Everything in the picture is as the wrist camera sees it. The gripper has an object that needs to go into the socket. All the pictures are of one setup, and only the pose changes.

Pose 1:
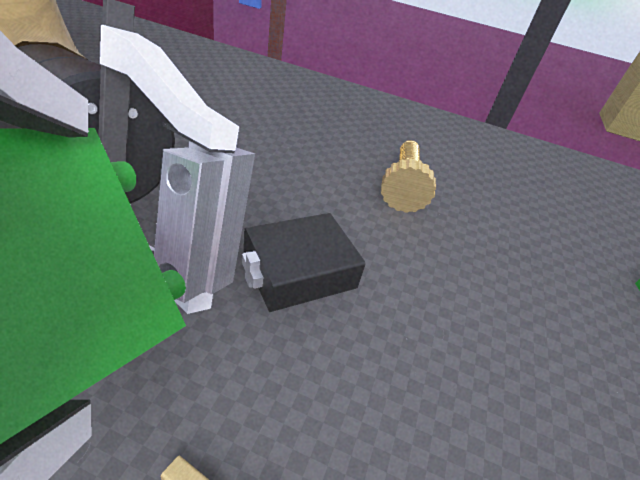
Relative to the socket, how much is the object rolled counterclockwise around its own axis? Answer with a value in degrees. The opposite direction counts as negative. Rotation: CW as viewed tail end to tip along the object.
39
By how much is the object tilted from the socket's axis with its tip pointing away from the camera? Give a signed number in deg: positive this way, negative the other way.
0
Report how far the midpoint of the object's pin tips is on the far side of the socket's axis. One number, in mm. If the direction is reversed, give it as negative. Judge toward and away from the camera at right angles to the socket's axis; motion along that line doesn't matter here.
-2.9
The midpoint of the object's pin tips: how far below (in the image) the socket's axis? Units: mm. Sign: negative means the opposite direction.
-1.9
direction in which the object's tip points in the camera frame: [0.39, -0.25, 0.88]

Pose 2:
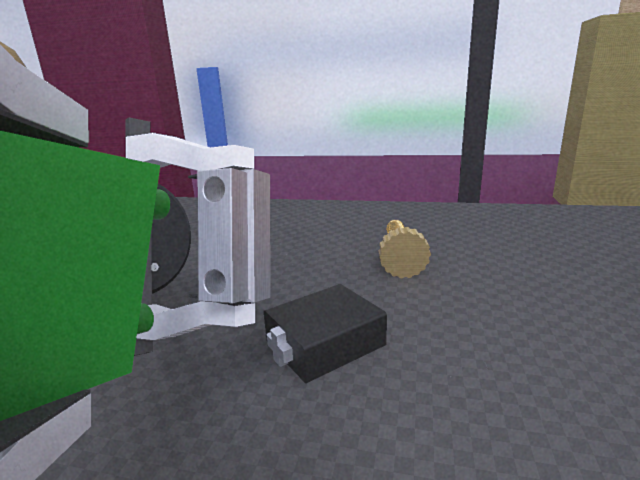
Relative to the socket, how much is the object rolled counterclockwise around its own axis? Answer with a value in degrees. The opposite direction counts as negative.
-11
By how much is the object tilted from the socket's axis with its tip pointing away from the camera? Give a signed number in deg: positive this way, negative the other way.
-2
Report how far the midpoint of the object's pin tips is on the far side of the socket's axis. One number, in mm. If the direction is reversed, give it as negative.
0.4
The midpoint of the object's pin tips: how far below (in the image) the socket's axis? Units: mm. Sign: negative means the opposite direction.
7.4
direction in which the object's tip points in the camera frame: [0.39, -0.01, 0.92]

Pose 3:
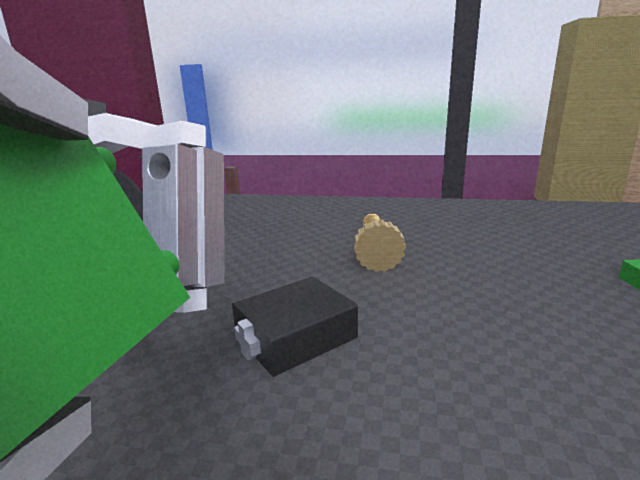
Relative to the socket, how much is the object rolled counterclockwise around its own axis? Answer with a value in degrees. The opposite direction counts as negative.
24
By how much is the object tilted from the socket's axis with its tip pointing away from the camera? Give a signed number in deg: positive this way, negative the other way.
8
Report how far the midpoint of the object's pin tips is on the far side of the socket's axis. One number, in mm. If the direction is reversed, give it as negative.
-7.2
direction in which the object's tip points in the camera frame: [0.20, -0.30, 0.93]

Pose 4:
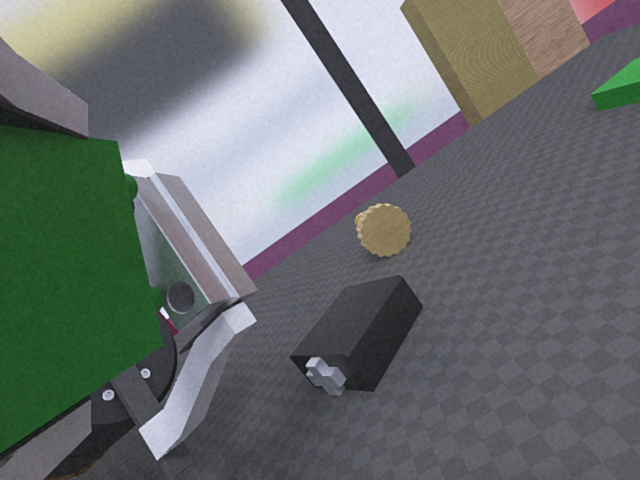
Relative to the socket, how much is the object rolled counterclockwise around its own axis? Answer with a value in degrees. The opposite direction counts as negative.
-29
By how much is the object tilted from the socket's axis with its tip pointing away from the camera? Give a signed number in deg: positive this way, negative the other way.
4
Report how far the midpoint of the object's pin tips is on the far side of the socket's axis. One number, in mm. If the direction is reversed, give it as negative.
1.5
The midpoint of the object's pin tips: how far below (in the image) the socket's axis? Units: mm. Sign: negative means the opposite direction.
-2.4
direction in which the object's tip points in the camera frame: [0.22, -0.14, 0.97]

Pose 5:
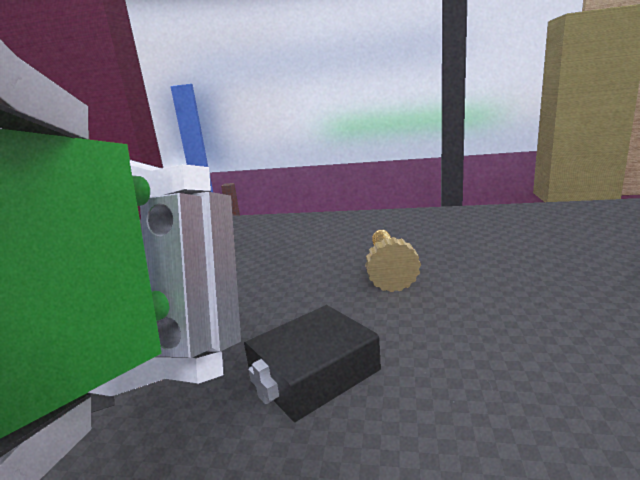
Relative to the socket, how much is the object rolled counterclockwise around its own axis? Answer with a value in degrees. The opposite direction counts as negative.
1
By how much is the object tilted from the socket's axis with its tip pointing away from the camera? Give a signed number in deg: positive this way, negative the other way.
-3
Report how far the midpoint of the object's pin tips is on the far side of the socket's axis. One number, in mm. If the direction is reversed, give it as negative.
2.0
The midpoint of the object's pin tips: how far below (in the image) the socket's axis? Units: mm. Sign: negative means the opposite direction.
-8.5
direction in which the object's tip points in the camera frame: [0.36, -0.12, 0.93]
